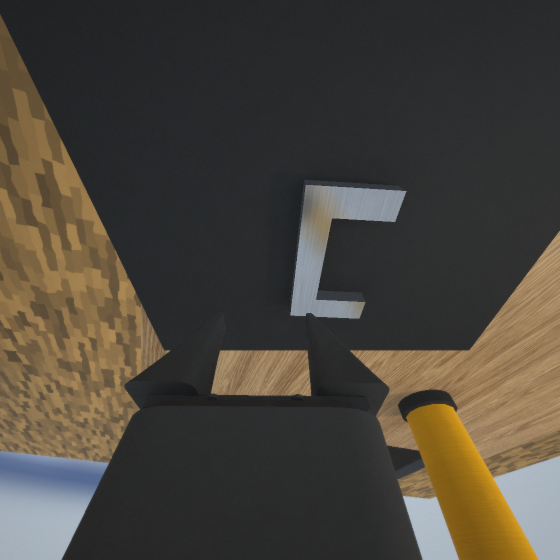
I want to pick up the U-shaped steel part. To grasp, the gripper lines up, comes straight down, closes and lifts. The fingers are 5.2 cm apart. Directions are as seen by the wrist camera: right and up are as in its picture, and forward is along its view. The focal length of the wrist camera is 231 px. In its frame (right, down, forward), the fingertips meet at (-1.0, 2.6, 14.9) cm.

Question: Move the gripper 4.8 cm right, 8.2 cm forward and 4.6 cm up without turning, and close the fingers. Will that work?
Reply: Yes.
